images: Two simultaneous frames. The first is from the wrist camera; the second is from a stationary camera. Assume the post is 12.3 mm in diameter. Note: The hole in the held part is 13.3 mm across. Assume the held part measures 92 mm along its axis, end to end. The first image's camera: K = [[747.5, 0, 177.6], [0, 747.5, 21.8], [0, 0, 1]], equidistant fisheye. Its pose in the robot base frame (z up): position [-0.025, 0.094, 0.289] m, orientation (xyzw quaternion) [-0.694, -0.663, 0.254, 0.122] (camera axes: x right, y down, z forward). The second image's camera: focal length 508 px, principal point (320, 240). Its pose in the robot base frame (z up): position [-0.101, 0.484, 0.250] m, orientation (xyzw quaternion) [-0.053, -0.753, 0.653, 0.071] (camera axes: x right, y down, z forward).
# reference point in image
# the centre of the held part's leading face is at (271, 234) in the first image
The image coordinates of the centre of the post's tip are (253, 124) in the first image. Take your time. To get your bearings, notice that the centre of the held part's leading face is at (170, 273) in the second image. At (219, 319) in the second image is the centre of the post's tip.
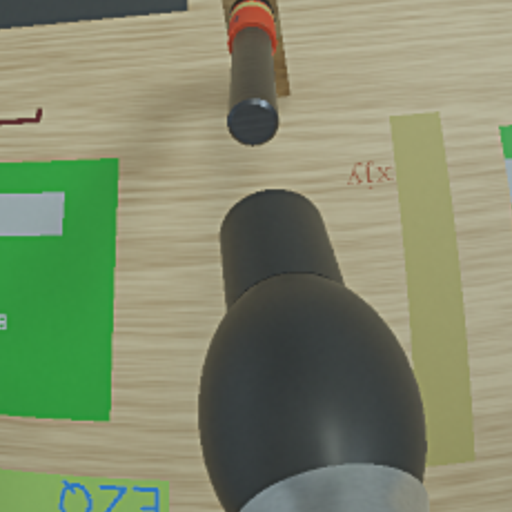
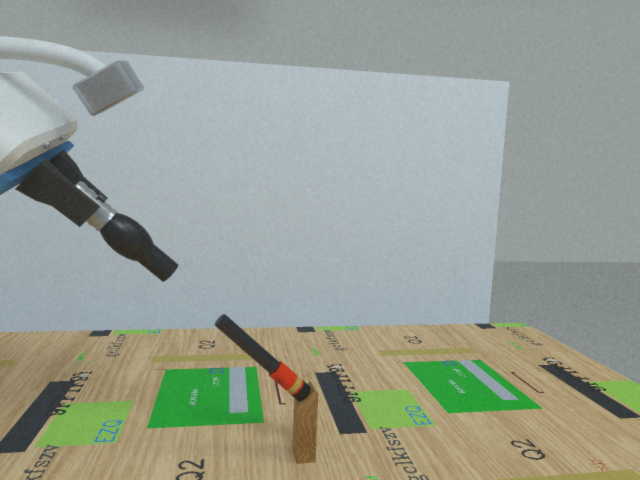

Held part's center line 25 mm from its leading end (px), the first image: (291, 326)
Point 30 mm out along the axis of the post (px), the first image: (253, 183)
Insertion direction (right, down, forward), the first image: [0.09, -0.27, 0.96]
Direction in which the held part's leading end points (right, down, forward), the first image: [0.00, -0.27, 0.96]
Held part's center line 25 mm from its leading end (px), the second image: (145, 252)
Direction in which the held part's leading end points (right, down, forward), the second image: [0.66, 0.66, 0.35]
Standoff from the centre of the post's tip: 54 mm
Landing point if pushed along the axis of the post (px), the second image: (221, 318)
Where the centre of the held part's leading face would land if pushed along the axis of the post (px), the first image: (266, 112)
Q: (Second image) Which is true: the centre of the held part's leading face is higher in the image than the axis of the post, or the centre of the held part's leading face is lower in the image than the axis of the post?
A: Higher
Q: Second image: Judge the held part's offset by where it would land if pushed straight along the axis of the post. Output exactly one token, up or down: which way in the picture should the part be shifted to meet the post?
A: down
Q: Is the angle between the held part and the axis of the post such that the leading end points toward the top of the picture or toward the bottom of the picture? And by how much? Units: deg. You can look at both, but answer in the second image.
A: 1.8° up
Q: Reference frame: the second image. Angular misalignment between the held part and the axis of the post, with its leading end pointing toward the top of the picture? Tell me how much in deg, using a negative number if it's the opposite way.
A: 1.8
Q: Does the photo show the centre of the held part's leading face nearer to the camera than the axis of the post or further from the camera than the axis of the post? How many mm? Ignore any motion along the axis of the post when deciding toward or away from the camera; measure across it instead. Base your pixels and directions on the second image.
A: 4 mm nearer
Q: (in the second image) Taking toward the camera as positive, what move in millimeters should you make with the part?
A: -4 mm
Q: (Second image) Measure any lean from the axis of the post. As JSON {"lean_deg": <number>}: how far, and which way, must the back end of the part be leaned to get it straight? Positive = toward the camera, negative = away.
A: {"lean_deg": -4.8}
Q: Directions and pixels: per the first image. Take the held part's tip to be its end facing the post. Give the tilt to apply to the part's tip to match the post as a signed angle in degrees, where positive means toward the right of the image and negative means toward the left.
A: +5.2°
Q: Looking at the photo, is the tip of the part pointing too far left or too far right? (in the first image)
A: It's pointing too far left.
